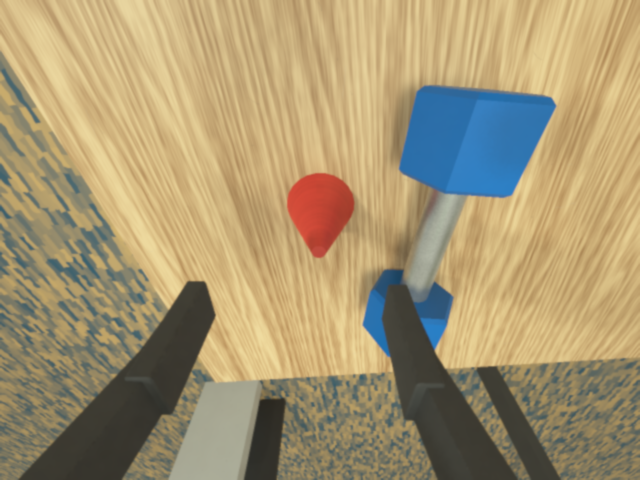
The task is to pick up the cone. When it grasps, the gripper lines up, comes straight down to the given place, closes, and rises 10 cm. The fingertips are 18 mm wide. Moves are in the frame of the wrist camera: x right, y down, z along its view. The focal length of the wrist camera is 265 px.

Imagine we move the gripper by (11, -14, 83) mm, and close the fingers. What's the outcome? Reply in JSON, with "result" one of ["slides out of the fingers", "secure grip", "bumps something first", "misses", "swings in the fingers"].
{"result": "slides out of the fingers"}

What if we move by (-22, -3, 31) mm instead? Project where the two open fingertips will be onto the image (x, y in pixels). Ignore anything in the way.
(194, 280) and (328, 282)

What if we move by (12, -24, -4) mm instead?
(239, 240) and (417, 243)

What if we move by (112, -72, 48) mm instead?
(433, 160) and (554, 162)

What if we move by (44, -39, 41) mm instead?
(318, 215) and (444, 216)

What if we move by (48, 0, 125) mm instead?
(323, 267) and (403, 268)

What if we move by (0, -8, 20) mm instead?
(228, 272) and (374, 275)

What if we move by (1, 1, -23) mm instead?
(186, 317) and (404, 322)

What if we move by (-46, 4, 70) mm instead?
(185, 281) and (290, 283)
